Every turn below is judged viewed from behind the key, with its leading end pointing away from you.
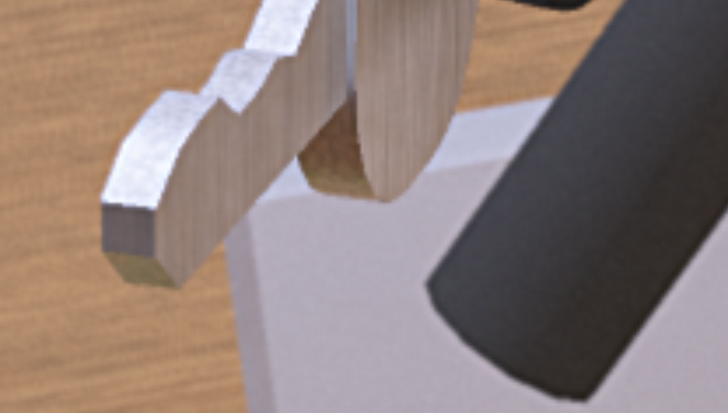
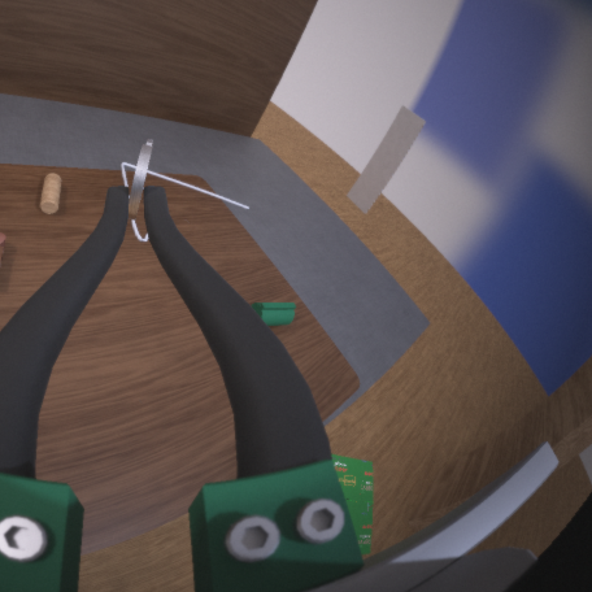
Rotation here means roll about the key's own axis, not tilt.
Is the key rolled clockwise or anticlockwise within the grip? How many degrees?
Clockwise, 11 degrees

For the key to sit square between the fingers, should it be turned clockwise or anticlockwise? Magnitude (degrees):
Anticlockwise, 11 degrees
